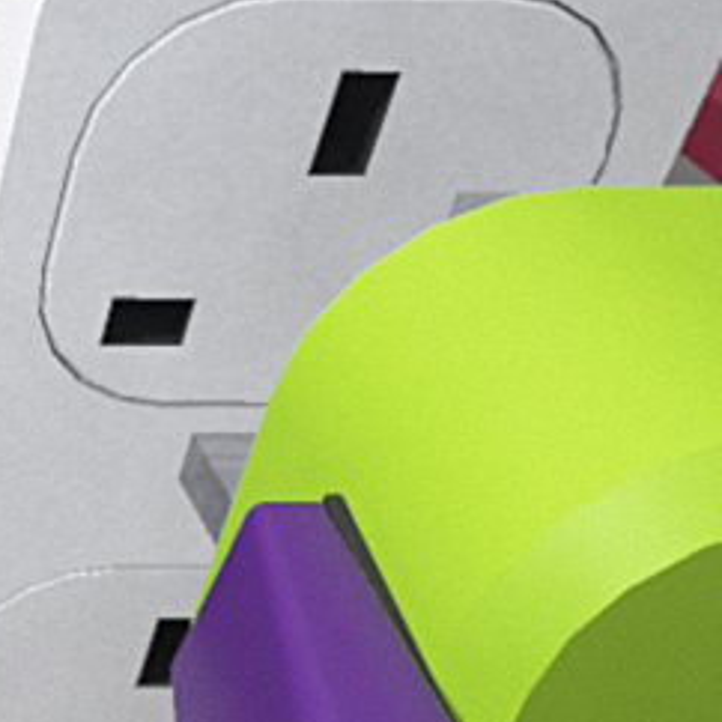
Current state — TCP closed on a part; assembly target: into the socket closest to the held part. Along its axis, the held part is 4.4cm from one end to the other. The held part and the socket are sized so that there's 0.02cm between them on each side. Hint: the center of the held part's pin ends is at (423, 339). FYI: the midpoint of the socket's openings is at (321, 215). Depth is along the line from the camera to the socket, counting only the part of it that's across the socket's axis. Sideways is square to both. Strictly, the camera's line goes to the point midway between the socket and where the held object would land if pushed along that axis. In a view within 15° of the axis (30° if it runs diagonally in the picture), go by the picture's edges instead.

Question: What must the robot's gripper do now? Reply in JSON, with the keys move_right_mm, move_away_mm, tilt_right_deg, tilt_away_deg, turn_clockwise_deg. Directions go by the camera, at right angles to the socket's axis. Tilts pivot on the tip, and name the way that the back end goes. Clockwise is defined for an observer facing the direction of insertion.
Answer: {"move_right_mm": 0.1, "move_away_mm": -0.1, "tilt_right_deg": 0, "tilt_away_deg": 0, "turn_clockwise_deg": 0}
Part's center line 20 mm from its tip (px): (572, 519)
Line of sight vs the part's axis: 43°
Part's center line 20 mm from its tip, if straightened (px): (572, 518)
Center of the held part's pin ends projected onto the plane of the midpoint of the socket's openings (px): (320, 217)
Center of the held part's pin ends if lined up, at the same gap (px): (424, 337)
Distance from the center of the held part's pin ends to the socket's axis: 0 mm
